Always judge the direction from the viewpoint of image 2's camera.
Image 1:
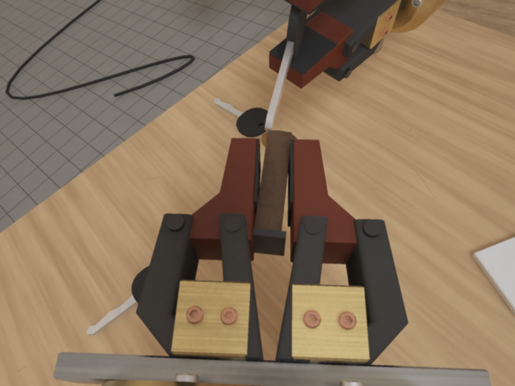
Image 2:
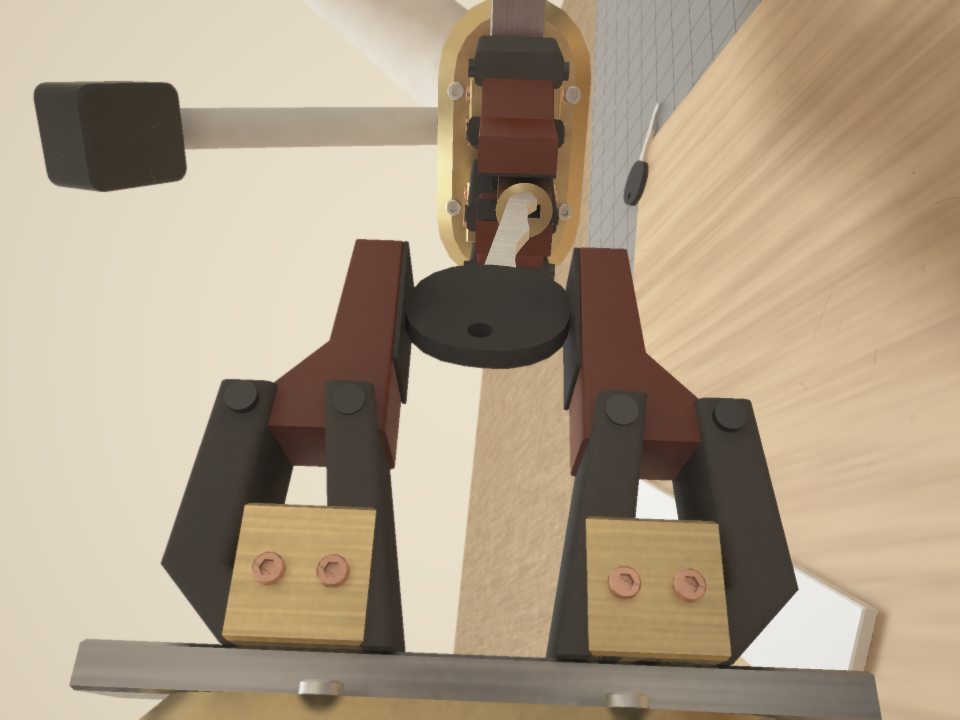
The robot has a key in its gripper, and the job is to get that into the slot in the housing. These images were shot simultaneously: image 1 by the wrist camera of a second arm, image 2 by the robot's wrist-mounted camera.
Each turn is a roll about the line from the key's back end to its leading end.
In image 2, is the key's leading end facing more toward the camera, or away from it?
Away
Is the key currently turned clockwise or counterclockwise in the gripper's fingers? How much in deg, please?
1 deg counterclockwise
